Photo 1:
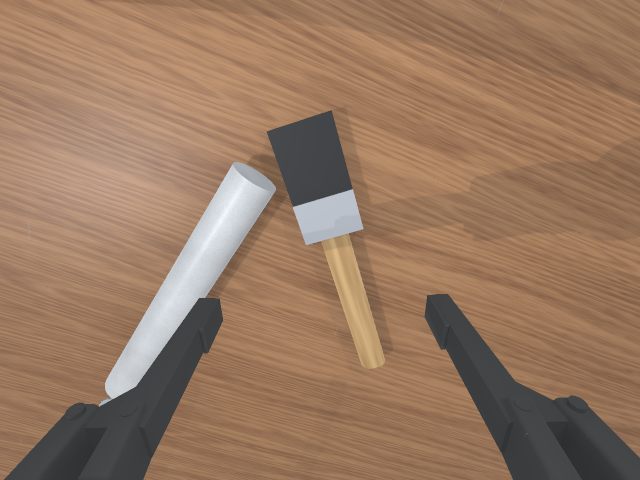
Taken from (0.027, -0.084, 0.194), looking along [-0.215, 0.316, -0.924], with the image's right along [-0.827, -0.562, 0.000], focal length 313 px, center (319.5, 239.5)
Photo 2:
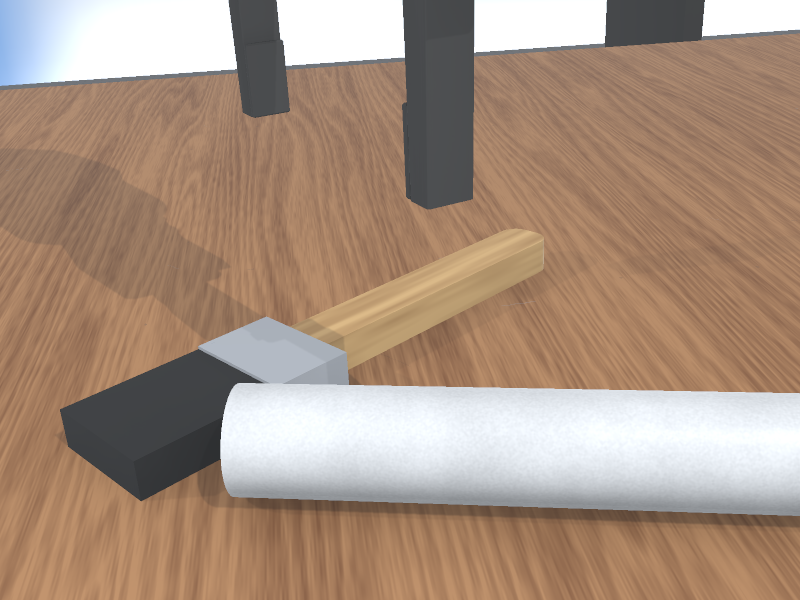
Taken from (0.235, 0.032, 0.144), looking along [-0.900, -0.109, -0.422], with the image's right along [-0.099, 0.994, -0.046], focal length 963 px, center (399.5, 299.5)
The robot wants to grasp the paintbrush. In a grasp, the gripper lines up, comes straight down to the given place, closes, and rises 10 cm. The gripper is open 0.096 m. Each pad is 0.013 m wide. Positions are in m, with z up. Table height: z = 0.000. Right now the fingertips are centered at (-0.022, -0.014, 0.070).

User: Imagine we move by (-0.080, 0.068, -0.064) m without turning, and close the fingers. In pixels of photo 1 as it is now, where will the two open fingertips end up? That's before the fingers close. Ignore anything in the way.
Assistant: (296, 369) and (419, 367)

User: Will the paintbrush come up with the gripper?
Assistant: No

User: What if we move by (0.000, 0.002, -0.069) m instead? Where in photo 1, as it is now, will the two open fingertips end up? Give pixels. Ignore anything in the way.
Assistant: (249, 251) and (391, 249)

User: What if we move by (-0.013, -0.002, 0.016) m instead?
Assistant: (239, 340) and (462, 337)

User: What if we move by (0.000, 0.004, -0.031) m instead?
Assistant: (234, 281) and (404, 279)

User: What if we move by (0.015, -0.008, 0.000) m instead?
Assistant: (200, 281) and (412, 278)

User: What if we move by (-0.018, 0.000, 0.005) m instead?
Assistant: (252, 334) and (457, 331)

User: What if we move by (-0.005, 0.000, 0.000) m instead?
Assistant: (230, 313) and (432, 310)

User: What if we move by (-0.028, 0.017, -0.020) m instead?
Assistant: (262, 332) and (431, 329)

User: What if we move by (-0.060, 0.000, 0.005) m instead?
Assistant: (325, 371) and (519, 368)
